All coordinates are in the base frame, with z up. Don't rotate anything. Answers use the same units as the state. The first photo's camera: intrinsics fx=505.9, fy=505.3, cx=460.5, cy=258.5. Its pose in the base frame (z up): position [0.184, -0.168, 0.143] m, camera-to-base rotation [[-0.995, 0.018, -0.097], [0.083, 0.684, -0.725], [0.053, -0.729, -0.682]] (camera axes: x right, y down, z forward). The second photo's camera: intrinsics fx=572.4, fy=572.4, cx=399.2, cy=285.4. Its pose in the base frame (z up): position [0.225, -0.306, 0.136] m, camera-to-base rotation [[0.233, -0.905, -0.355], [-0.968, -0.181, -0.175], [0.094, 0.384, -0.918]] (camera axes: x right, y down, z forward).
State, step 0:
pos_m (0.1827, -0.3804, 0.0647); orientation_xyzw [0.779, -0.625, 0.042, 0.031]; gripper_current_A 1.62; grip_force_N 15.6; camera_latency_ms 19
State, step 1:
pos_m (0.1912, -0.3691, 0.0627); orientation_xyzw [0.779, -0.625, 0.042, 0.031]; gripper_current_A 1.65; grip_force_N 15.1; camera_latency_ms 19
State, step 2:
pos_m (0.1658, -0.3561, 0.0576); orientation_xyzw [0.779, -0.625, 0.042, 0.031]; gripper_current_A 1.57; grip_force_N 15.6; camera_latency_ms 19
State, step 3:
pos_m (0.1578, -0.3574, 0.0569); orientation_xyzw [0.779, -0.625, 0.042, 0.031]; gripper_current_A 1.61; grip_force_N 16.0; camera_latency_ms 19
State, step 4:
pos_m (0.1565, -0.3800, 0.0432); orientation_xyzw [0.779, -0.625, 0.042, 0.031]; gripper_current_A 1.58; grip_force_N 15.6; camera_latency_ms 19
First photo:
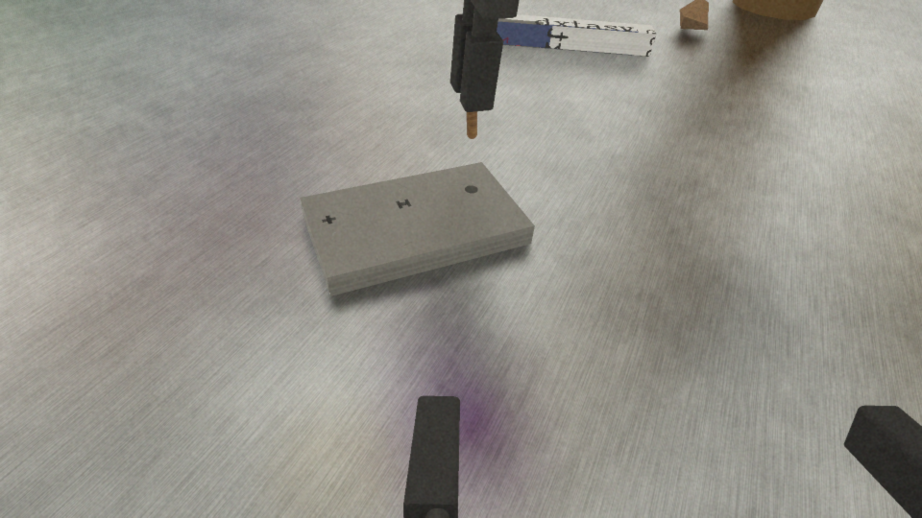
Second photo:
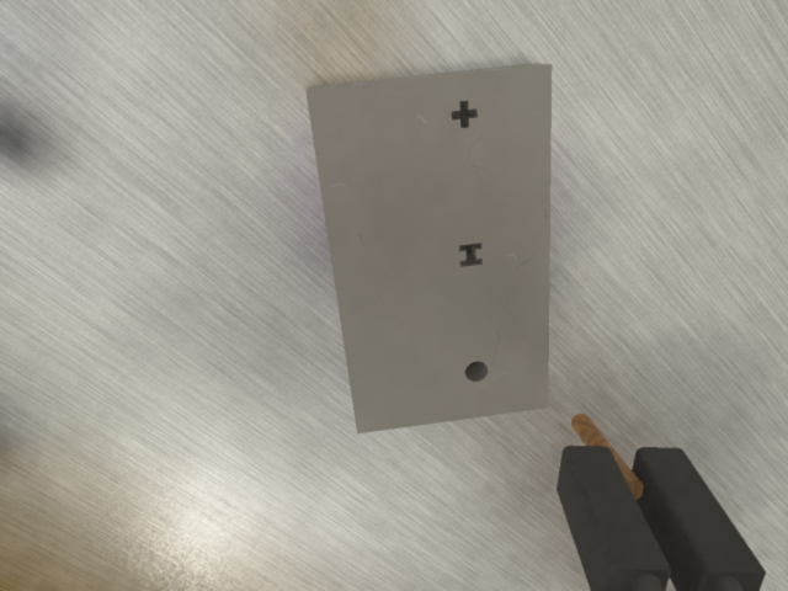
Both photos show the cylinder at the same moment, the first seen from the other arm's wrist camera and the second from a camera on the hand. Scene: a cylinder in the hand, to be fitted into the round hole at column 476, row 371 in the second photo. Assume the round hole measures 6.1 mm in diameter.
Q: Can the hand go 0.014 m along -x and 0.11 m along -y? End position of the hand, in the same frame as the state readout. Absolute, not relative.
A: (0.1425, -0.4900, 0.0432)
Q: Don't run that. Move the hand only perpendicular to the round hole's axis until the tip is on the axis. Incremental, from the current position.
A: (0.0020, 0.0245, 0.0000)
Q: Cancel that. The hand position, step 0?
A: (0.1827, -0.3804, 0.0647)
